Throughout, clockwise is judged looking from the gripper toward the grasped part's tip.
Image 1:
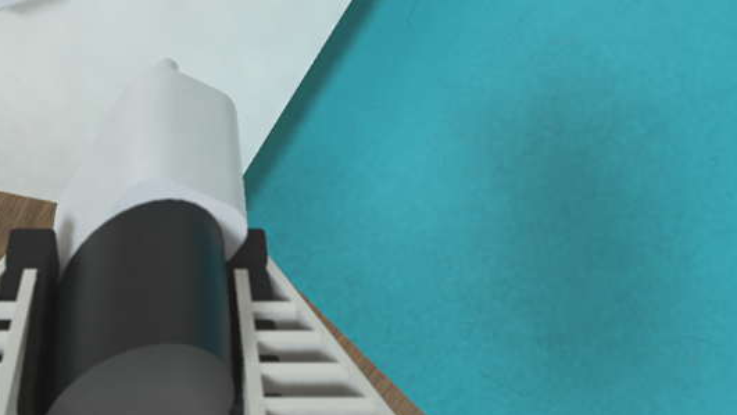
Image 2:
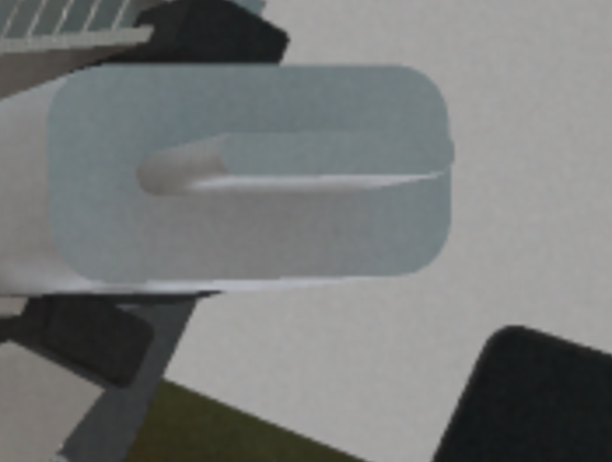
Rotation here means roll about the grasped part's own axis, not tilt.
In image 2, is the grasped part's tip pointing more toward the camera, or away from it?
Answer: Toward

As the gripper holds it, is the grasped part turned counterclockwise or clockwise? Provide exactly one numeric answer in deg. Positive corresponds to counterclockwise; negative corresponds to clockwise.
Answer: -28
